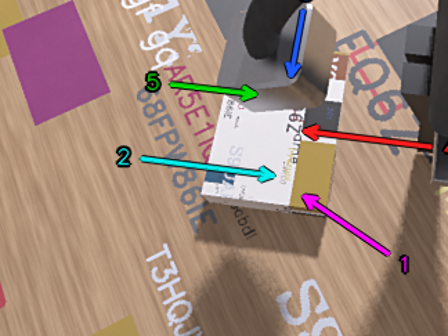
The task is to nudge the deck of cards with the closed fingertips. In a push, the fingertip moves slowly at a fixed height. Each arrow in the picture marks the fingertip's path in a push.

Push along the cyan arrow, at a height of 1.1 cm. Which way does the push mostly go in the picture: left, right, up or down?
right

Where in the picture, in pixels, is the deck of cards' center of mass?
(280, 126)

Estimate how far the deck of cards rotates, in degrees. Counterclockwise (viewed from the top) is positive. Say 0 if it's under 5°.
33
